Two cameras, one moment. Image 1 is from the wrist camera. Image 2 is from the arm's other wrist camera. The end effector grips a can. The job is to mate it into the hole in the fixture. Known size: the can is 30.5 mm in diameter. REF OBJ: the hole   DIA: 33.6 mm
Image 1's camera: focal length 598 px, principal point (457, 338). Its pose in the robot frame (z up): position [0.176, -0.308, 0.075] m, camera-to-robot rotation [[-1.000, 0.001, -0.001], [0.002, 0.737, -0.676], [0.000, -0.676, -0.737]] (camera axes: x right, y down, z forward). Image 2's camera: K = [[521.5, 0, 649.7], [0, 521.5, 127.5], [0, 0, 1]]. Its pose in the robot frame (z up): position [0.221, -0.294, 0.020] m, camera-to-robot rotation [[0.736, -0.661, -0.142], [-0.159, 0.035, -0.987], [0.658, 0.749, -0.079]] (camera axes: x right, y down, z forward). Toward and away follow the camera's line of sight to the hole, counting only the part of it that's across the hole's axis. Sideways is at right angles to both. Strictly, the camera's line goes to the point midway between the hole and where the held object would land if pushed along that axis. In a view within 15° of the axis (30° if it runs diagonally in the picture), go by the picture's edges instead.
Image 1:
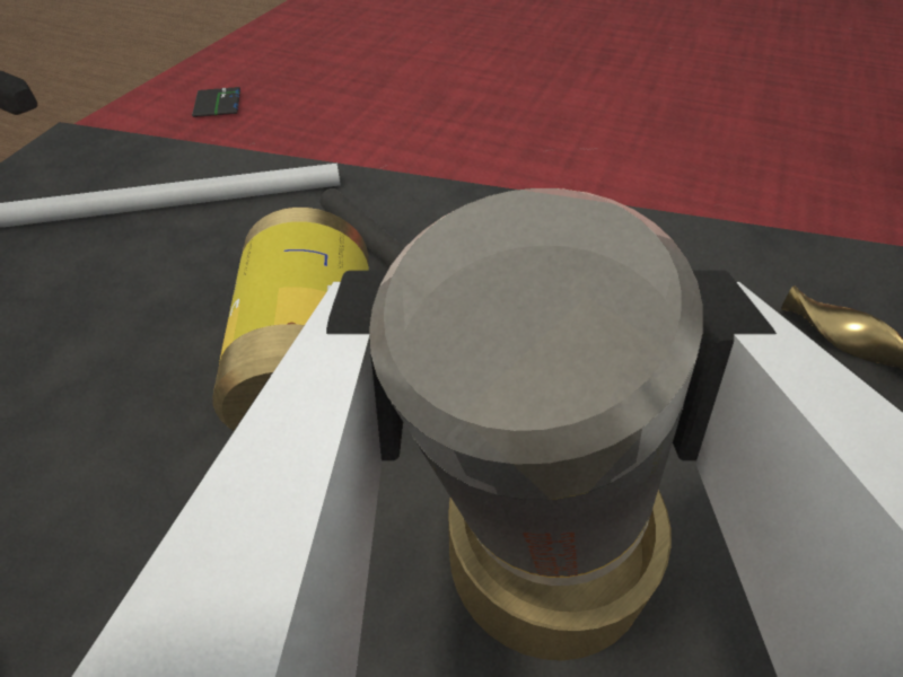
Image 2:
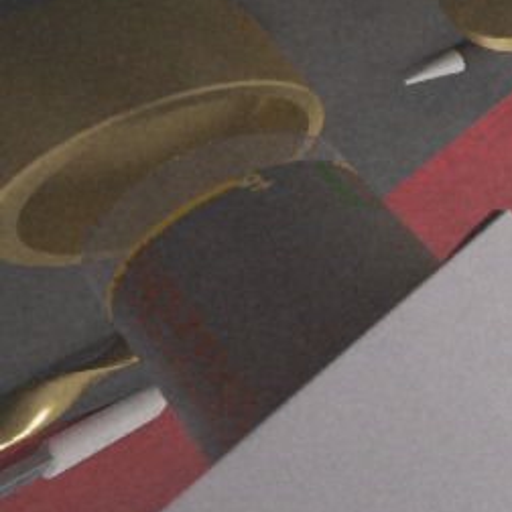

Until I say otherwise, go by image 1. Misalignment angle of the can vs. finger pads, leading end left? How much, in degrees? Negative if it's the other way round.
-11
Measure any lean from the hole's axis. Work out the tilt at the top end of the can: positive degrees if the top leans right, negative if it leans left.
-7°
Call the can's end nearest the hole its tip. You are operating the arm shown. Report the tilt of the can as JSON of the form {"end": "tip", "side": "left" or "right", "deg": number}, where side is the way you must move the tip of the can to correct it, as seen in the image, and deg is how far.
{"end": "tip", "side": "left", "deg": 7}
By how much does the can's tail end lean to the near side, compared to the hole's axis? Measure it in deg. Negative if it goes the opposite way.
13
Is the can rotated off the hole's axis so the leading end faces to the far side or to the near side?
far side
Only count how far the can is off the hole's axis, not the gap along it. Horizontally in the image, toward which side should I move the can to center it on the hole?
The right.
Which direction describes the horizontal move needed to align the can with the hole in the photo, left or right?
Right
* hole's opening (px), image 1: (558, 512)
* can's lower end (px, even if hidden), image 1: (555, 491)
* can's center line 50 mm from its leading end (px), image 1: (531, 330)
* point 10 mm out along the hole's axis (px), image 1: (566, 484)
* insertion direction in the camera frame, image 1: [0.00, 0.68, 0.74]
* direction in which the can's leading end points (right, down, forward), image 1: [0.18, 0.53, 0.83]
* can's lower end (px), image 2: (226, 206)
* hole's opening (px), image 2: (188, 174)
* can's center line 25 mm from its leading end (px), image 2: (328, 333)
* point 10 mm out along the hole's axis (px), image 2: (230, 228)
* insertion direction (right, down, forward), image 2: [-0.66, -0.75, 0.08]
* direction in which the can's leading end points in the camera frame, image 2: [-0.75, -0.61, 0.27]
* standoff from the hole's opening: 7.3 mm
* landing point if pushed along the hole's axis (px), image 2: (196, 168)
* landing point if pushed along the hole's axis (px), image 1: (550, 511)
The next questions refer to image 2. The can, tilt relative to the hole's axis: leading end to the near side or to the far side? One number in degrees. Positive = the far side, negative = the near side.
15
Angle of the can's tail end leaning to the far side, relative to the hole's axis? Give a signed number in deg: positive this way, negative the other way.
-15
